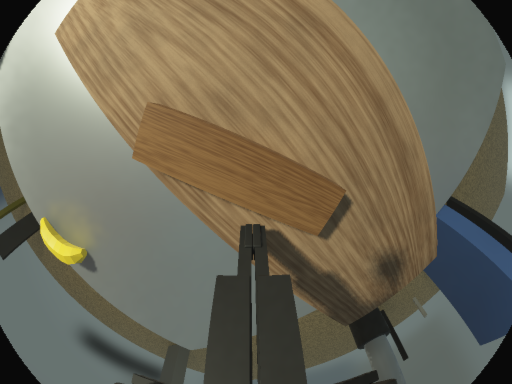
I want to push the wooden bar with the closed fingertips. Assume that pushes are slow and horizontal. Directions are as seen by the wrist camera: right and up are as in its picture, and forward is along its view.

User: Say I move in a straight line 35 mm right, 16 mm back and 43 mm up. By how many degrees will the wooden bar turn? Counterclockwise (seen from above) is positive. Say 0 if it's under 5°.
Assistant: 31

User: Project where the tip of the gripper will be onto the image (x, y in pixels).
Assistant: (305, 170)
